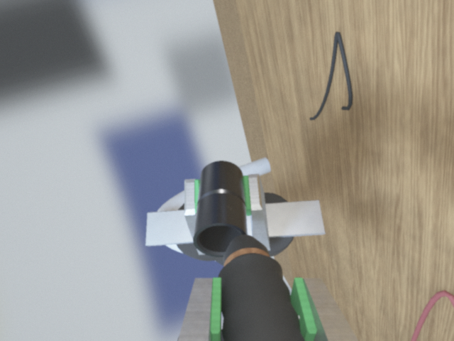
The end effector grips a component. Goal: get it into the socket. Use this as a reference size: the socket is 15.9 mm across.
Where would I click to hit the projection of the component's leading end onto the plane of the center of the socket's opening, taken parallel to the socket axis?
(243, 239)
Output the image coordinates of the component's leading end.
(243, 244)
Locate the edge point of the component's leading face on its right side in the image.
(256, 243)
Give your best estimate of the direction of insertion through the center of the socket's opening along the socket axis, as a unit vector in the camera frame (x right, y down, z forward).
[0.00, -0.62, 0.78]
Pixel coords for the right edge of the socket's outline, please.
(242, 240)
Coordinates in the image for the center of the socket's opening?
(220, 241)
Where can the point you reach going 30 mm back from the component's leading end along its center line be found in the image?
(261, 329)
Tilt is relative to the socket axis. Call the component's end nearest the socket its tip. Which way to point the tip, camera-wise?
Toward the camera.
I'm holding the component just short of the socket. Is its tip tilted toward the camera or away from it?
Away from the camera.
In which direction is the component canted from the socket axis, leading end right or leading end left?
left
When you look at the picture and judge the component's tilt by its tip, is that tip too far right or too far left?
The tip is too far left.
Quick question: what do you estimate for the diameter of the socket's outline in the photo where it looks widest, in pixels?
44 px
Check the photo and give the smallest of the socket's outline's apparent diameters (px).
27 px
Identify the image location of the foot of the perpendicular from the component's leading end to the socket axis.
(220, 246)
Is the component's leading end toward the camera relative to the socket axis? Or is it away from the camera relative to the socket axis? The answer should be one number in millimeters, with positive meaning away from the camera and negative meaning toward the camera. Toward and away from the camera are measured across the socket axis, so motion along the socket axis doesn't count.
-0.6
